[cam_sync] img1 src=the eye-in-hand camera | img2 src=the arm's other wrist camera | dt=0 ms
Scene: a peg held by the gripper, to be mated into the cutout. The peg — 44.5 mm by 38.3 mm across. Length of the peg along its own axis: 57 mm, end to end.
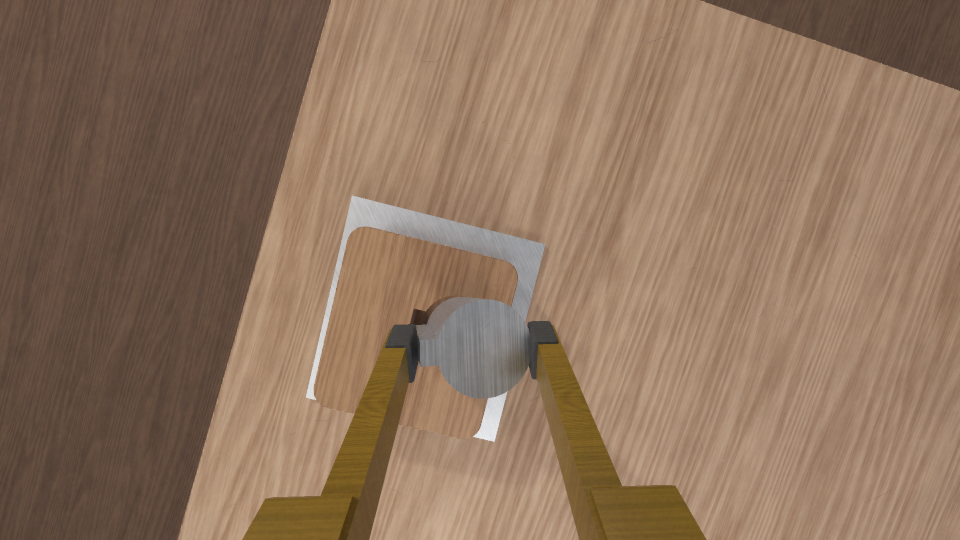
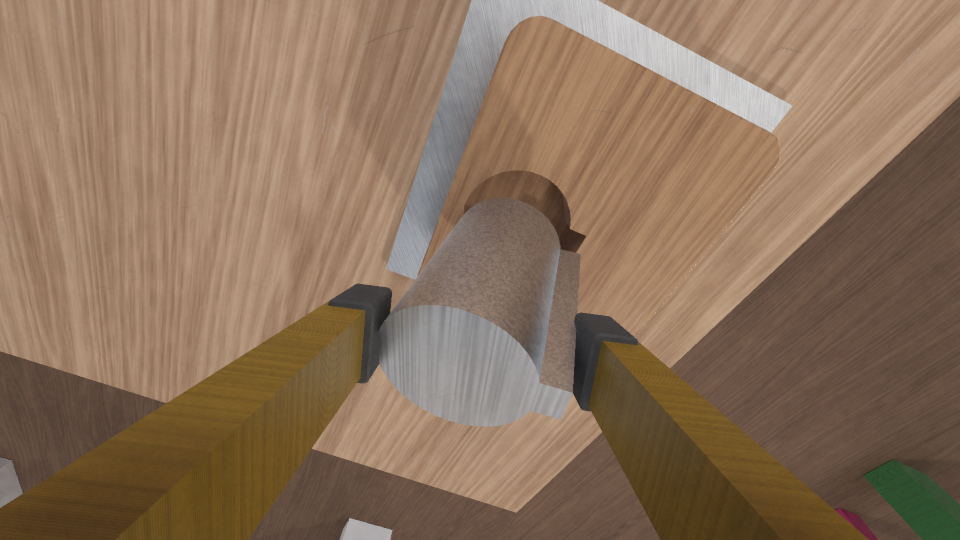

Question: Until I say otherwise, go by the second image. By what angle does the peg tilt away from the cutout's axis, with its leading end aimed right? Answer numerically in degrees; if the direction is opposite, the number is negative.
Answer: 13

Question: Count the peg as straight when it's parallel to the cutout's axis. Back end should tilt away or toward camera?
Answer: toward

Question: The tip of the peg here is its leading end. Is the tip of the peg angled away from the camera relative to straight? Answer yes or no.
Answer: no

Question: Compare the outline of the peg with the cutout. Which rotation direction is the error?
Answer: Counterclockwise

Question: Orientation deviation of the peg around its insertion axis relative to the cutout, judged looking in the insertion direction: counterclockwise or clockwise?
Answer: counterclockwise
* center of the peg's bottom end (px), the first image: [460, 331]
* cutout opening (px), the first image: [455, 331]
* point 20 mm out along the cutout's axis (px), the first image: [453, 339]
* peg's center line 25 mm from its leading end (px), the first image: [469, 337]
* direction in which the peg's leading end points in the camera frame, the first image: [-0.22, 0.06, 0.97]
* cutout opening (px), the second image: [515, 225]
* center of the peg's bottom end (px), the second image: [505, 249]
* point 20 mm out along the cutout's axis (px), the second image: [518, 247]
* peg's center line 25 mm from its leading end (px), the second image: [488, 290]
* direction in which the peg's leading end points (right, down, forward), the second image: [0.26, -0.54, 0.80]
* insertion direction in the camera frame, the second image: [0.04, -0.49, 0.87]
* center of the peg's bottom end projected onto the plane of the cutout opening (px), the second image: [504, 232]
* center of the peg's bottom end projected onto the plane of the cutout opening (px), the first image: [462, 325]

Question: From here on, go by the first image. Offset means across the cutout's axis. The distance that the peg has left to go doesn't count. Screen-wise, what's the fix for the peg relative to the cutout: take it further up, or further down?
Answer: Take it further down on the screen.

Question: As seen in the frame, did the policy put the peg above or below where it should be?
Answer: Above
